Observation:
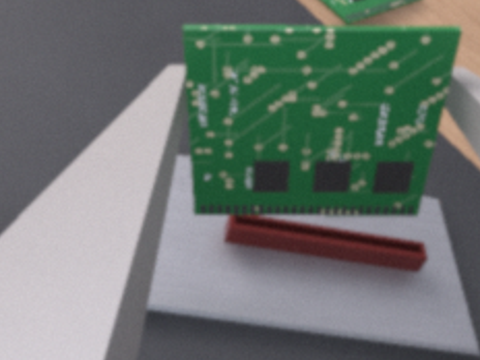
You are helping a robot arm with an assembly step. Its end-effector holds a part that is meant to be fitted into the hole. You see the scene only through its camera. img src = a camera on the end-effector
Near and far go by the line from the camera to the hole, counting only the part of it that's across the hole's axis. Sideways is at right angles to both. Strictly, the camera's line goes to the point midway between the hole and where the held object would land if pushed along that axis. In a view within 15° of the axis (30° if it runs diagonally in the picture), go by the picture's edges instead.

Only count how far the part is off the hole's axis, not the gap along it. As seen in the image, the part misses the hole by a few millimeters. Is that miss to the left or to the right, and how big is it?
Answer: To the left, 8.1 mm
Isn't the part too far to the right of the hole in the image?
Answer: No
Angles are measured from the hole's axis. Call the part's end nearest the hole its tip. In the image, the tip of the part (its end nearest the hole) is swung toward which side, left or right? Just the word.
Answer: right
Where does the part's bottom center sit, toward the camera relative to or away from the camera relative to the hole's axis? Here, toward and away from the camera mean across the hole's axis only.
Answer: toward
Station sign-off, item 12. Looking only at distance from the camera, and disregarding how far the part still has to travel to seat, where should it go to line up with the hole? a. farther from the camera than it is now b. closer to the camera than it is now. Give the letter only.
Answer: a
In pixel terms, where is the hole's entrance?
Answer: [330, 234]
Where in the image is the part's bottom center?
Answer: [305, 213]
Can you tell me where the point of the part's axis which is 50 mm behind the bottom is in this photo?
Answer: [319, 56]
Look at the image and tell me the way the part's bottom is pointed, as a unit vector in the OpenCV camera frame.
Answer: [0.00, 0.80, 0.60]
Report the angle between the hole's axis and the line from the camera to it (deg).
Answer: 41°
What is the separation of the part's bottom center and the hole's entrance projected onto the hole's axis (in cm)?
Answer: 2.46 cm
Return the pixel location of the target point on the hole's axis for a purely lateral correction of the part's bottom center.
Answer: [359, 178]
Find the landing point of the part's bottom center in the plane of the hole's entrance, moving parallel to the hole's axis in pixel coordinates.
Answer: [278, 270]
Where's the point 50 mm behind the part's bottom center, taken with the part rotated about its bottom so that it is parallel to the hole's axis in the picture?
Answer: [378, 62]
